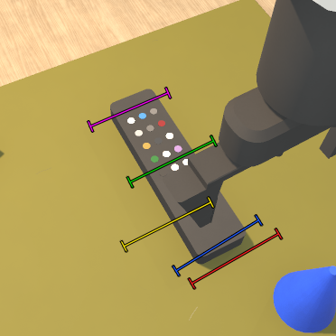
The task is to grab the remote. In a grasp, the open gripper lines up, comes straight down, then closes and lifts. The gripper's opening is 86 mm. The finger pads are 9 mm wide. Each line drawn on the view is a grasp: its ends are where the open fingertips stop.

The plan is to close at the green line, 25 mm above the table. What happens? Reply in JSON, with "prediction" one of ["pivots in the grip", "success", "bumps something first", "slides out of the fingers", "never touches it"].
{"prediction": "never touches it"}
